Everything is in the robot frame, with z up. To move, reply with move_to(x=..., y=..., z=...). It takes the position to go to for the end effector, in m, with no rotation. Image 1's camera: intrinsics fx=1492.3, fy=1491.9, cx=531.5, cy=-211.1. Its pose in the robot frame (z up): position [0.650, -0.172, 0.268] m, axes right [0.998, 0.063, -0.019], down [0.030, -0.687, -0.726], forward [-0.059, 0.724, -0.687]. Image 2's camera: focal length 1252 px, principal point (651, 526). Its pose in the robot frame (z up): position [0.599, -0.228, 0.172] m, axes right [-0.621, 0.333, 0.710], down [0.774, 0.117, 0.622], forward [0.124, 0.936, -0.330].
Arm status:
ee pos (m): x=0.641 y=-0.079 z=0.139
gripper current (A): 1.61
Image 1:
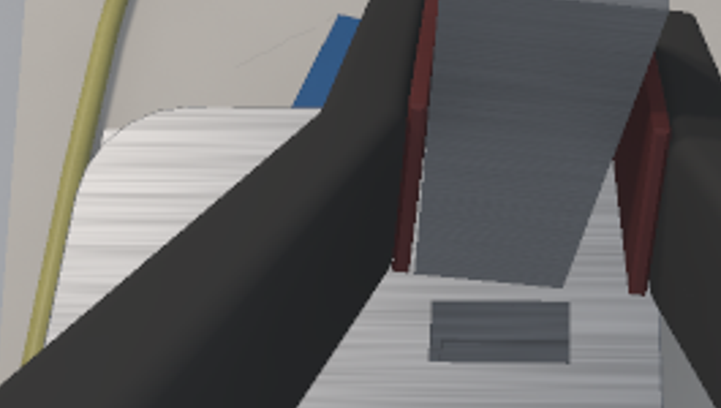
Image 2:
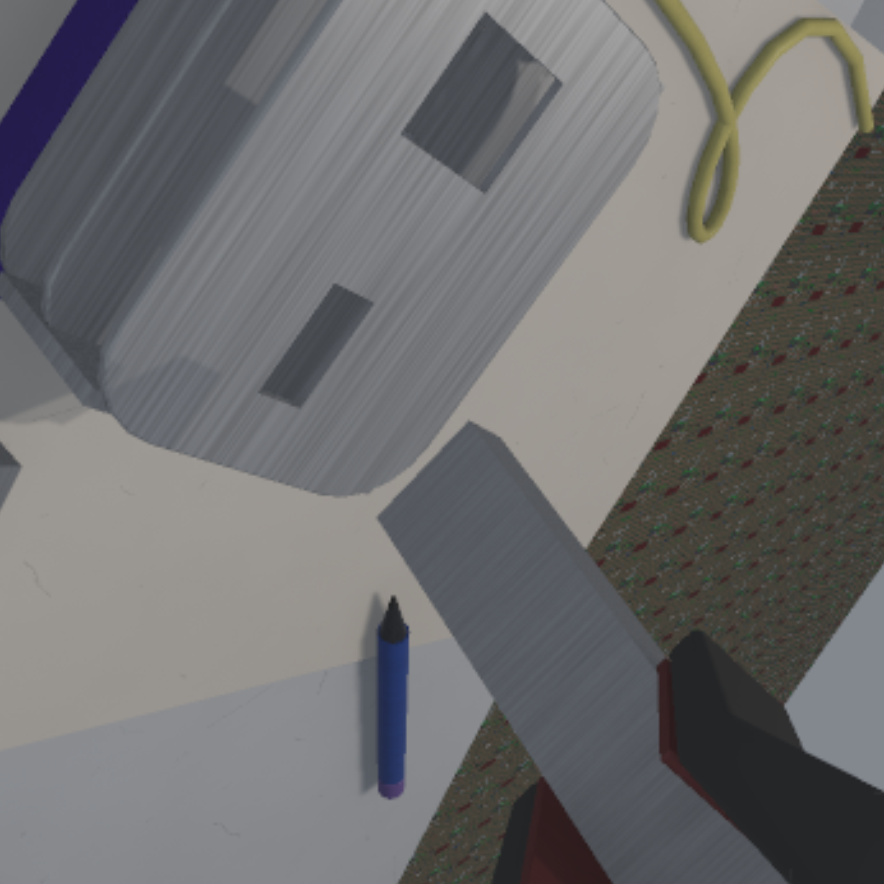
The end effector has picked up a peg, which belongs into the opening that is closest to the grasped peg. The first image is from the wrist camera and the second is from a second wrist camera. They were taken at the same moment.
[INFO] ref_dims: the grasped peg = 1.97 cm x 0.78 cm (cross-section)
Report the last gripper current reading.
1.61 A
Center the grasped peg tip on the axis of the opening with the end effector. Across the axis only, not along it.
move_to(x=0.641, y=-0.079, z=0.139)
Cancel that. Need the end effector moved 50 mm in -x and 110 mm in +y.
move_to(x=0.591, y=0.031, z=0.139)
